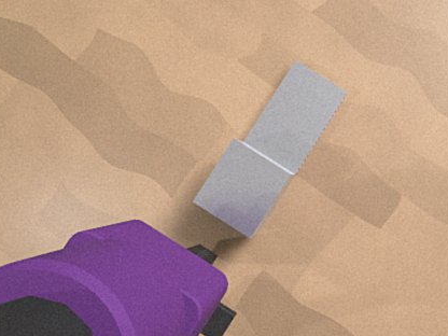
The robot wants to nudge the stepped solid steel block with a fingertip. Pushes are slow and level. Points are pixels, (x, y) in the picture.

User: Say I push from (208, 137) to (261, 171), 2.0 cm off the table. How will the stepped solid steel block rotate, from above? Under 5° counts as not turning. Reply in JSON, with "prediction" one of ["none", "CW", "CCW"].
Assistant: {"prediction": "none"}
